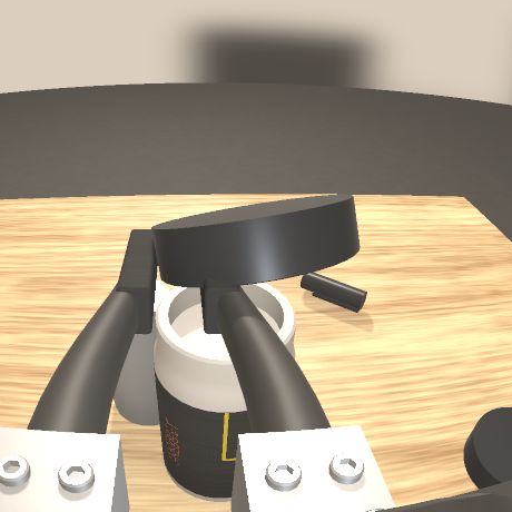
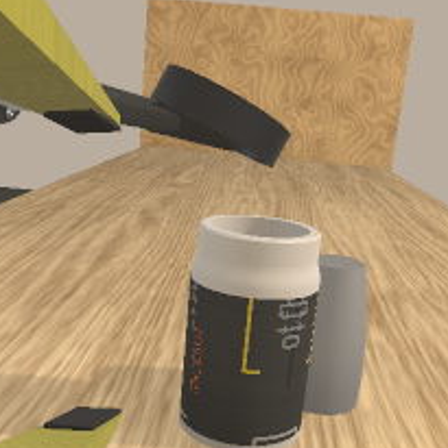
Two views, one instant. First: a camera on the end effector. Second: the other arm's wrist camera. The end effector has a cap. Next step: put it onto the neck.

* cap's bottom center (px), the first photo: x=259, y=260
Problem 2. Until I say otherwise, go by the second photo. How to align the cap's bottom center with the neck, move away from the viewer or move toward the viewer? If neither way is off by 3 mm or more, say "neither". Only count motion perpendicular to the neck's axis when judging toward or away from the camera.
away
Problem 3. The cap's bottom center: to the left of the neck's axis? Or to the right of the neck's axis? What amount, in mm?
23.4 mm left
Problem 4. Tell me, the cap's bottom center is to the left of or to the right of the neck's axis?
left
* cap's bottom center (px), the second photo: x=211, y=133
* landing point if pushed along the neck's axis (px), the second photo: x=204, y=224
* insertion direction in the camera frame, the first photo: [0.00, 0.86, 0.50]
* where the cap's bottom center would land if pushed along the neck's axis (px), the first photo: x=251, y=356
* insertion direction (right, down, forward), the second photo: [-0.09, 0.96, 0.26]
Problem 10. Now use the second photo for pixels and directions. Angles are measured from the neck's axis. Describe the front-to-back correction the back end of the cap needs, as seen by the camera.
Leaning toward the camera
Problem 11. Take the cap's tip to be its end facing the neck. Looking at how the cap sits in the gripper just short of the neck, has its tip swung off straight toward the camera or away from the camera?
Its tip has swung 9° toward the camera.
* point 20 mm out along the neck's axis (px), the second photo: x=265, y=179
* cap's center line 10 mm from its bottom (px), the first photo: x=254, y=225
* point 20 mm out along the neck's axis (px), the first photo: x=228, y=266
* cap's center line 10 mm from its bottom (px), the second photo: x=224, y=111
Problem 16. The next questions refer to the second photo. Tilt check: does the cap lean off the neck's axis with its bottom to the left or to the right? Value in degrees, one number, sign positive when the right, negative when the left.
-24
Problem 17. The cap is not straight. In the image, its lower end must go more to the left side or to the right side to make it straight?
right
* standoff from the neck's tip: 37.1 mm
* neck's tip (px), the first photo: x=226, y=312
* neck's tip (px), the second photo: x=260, y=226
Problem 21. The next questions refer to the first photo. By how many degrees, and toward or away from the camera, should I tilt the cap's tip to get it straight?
23 degrees, away from the camera.
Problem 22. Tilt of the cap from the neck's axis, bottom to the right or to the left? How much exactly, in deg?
12° right
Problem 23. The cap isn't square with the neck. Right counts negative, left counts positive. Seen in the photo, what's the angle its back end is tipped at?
12°
